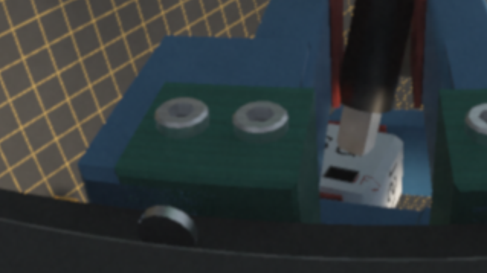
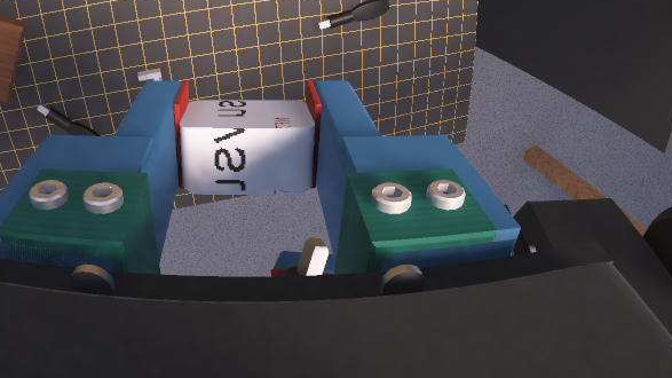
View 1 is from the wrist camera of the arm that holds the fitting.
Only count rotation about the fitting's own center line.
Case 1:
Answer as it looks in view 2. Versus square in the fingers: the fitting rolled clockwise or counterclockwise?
Counterclockwise

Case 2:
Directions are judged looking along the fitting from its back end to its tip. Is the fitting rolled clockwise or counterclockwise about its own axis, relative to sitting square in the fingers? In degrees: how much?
Clockwise, 27.5 degrees

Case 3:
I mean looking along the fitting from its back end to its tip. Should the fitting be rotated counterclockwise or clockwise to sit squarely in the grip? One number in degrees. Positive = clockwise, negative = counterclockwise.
-27.5

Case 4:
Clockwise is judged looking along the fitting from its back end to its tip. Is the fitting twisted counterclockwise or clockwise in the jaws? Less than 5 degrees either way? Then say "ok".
Clockwise
